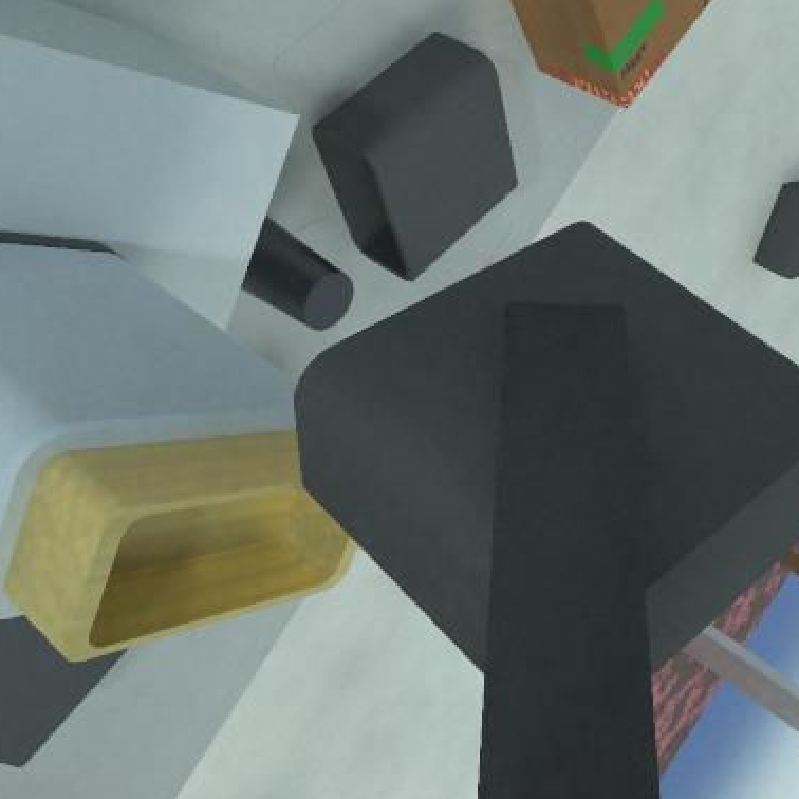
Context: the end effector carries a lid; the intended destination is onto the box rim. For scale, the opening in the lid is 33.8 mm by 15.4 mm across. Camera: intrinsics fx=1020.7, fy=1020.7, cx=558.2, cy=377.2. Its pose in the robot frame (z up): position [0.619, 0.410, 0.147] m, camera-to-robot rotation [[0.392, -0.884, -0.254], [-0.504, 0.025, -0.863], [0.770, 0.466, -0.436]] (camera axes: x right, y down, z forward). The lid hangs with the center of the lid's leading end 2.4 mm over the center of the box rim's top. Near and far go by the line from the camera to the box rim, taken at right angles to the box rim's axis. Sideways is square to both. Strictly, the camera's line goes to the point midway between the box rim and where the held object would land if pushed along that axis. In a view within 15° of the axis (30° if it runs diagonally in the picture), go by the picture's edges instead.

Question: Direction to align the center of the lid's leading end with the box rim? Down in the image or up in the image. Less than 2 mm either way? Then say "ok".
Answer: down
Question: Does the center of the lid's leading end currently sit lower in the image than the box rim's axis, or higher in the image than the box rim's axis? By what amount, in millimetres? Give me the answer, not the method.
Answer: 27.1 mm higher
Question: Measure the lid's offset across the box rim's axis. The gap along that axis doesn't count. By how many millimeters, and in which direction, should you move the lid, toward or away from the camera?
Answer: 4.4 mm toward the camera
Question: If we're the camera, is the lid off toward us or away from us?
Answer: away from us
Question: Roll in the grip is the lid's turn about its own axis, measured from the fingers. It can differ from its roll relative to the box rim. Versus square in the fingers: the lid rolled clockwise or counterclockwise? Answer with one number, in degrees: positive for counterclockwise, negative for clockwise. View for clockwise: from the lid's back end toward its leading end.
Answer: -2
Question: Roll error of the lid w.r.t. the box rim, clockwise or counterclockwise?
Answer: counterclockwise
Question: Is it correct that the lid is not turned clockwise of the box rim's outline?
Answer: Yes
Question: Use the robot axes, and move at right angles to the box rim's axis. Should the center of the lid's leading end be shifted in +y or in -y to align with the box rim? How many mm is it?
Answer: 16.4 mm +y
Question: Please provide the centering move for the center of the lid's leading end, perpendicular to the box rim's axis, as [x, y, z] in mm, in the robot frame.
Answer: [-22.1, 16.4, 0.0]
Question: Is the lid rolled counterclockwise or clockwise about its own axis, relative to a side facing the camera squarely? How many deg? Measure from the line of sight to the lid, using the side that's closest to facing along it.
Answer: 35 deg clockwise
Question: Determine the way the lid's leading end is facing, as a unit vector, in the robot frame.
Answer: [0.10, -0.05, -0.99]
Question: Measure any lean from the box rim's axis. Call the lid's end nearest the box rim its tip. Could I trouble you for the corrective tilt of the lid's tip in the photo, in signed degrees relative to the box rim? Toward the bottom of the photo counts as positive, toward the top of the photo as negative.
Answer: +7°
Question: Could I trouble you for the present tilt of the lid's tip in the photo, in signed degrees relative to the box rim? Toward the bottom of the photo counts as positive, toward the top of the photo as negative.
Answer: -7°
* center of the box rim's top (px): x=245, y=555
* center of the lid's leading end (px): x=456, y=352
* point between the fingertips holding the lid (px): x=559, y=409
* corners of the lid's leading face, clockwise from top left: x=287, y=365, x=599, y=207, x=577, y=343, x=302, y=508
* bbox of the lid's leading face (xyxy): [287, 207, 599, 508]
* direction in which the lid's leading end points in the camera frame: [-0.70, -0.56, 0.45]
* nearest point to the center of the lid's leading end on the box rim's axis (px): x=261, y=569
